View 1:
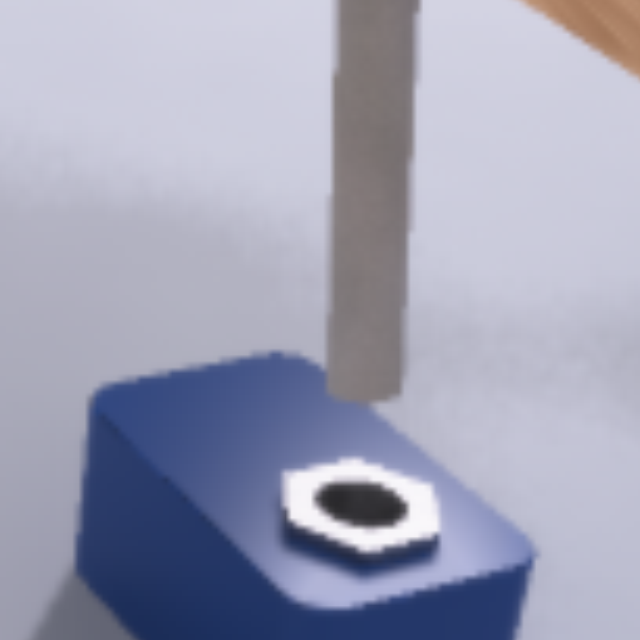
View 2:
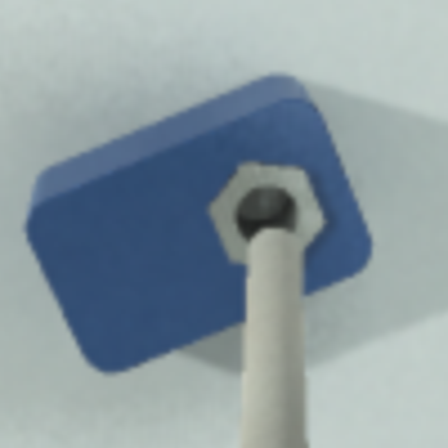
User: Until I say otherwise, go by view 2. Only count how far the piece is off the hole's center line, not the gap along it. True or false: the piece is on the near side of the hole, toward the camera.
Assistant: False
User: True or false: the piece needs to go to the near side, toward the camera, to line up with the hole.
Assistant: True
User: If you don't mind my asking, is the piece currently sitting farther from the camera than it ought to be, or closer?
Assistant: farther
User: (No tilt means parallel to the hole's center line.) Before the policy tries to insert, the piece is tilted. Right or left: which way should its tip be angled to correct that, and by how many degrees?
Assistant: Left, 7 degrees
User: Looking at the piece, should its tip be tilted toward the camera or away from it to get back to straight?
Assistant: away
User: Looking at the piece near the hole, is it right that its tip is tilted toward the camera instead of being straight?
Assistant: Yes
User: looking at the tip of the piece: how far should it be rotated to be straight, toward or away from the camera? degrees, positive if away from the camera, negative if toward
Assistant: +4°
